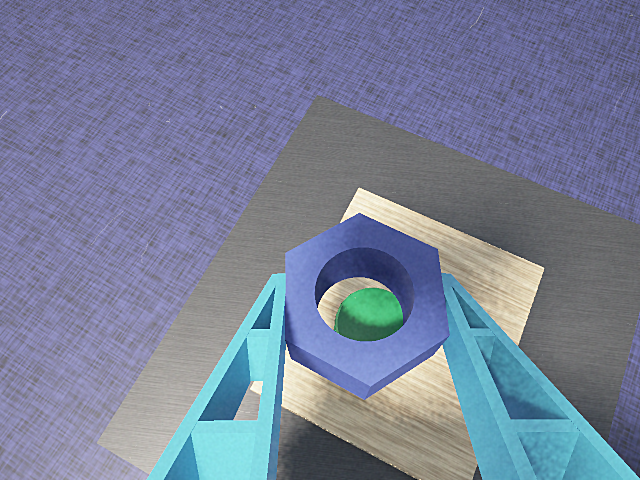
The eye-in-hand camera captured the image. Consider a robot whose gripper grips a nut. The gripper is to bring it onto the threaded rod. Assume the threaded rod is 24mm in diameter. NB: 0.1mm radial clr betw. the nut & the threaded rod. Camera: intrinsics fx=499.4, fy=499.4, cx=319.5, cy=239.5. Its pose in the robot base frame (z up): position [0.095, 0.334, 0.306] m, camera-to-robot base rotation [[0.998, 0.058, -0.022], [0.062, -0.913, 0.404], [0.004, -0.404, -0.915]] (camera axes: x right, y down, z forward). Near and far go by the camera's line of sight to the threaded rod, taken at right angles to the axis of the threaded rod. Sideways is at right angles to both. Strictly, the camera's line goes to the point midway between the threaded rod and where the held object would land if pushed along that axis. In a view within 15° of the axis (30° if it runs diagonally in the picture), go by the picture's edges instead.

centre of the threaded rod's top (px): (374, 324)
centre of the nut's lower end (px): (359, 317)
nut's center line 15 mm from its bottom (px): (363, 299)
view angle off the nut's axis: 18°
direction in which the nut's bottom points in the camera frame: [0.01, 0.44, 0.90]
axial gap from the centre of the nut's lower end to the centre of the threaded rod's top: 7.9 mm
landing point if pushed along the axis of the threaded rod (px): (357, 324)

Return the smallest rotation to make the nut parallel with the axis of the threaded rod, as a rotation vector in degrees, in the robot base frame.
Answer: [2, 1, 0]

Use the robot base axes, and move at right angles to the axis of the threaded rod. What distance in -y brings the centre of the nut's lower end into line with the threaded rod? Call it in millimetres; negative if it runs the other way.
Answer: -0.5

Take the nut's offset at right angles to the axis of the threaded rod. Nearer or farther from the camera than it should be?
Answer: nearer

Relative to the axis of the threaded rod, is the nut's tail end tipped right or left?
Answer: left
